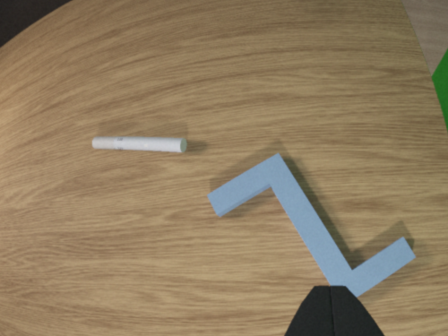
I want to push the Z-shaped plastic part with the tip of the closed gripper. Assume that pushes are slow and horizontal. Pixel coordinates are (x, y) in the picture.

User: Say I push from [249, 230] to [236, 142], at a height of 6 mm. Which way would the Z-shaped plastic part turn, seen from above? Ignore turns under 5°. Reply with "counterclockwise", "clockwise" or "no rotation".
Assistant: clockwise

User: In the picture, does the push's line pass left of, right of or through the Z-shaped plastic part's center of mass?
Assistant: Left of it

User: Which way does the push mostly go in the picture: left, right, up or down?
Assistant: up
